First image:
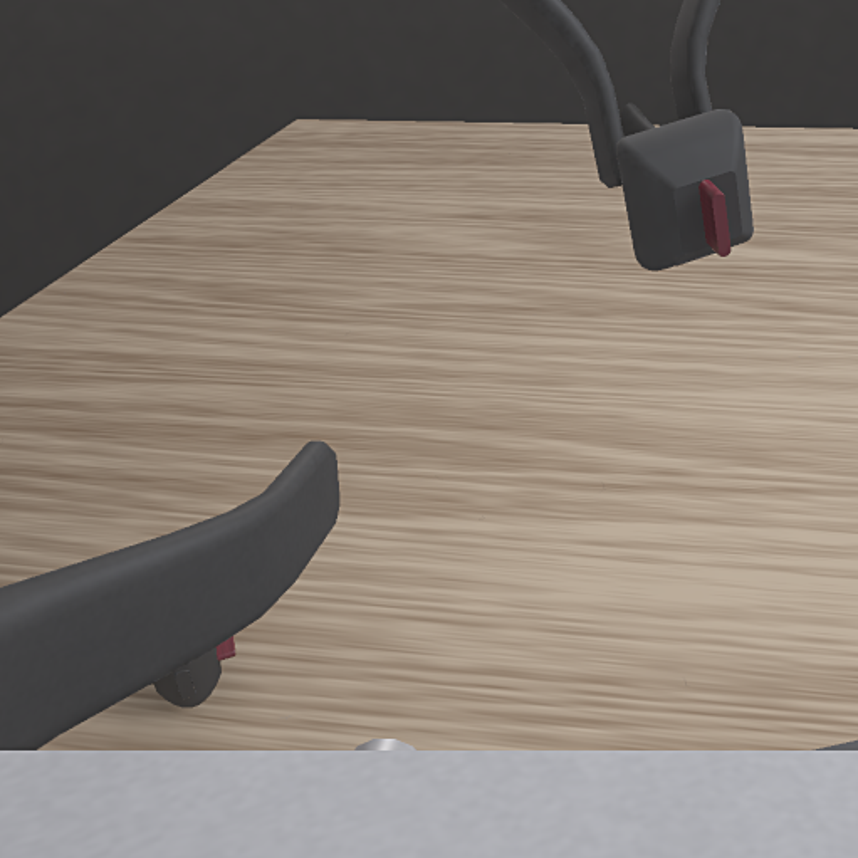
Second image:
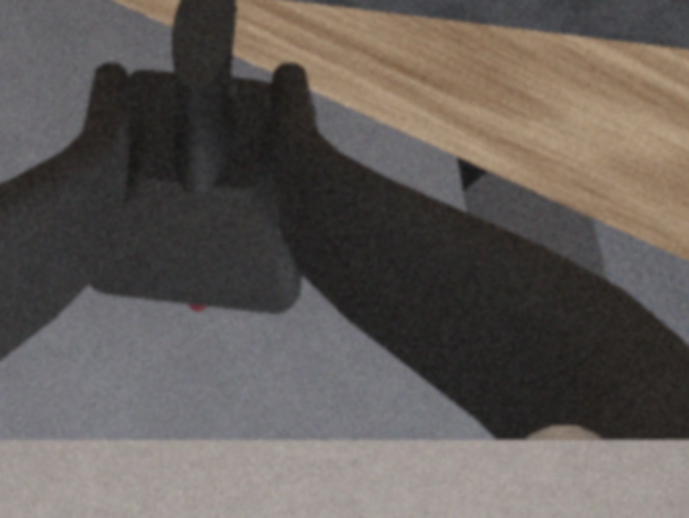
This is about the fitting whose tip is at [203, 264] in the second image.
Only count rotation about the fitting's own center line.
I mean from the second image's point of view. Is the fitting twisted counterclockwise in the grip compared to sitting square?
no

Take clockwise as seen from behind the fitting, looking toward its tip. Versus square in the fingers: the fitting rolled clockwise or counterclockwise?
clockwise

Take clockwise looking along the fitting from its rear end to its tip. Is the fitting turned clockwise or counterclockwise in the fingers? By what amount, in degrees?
clockwise, 7.4°
